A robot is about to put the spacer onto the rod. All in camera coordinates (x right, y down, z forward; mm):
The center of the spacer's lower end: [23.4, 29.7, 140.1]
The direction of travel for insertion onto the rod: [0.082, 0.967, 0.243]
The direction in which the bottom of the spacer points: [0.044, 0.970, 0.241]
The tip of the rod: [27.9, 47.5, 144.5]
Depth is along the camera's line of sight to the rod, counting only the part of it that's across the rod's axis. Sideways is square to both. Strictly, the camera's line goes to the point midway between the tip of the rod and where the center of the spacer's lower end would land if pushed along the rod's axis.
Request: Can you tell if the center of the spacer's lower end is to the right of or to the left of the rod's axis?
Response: left

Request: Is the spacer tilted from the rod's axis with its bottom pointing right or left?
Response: left

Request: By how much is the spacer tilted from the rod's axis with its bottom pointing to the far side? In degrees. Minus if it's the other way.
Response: 0
